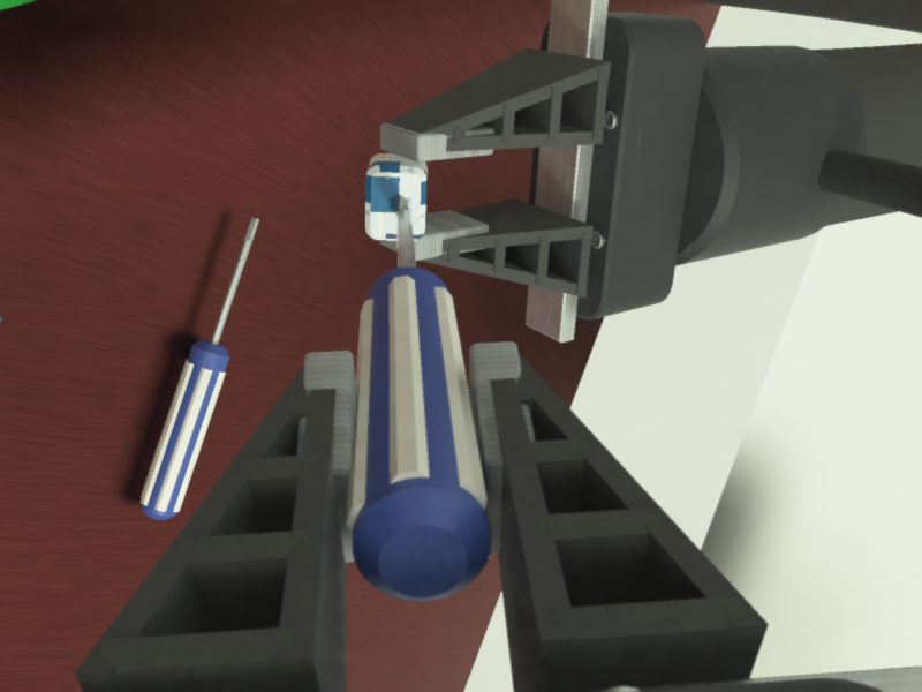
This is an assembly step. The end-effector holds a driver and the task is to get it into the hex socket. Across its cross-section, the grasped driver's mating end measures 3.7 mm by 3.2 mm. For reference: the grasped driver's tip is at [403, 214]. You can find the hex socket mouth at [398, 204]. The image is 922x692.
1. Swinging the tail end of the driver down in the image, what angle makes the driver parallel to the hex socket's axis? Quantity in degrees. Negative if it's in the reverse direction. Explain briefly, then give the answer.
Tip at [403, 214]
50 mm back along its center line: [407, 289]
If it were straight, that would be at [397, 282]
The difference has a component of 7.4 px down in the image
At about 4.85 px/mm, that's 7.4 / 4.85 = 1.5 mm
Its tail end leans asin(1.5 / 50) = 2° that way, so its tip points up in the image
Final answer: -2

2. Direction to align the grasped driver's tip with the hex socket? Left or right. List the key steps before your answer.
Tip at [403, 214], hex socket at [398, 204]
Gap along the axis ≈ 0.2 mm
Pushed straight in, it lands at [403, 214]
Its miss has a component of 5.0 px right
Scale that way ≈ 4.1 px/mm
Offset = 5.0 / 4.1 = 1.2 mm
Final answer: left

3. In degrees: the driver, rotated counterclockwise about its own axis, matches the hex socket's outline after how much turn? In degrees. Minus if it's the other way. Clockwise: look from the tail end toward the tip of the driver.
-4

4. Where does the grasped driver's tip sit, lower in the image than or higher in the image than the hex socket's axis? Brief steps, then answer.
Tip at [403, 214], hex socket at [398, 204]
Gap along the axis ≈ 0.2 mm
Pushed straight in, it lands at [403, 214]
Its miss has a component of 10.5 px down in the image
Scale that way ≈ 4.01 px/mm
Offset = 10.5 / 4.01 = 2.6 mm
Final answer: lower

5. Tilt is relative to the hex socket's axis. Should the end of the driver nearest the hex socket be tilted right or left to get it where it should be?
right

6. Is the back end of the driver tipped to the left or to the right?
right

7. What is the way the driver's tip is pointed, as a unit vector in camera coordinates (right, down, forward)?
[-0.07, -0.42, 0.91]

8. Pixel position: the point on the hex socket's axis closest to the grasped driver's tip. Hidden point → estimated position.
[398, 204]

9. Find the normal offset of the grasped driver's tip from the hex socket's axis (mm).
2.9 mm
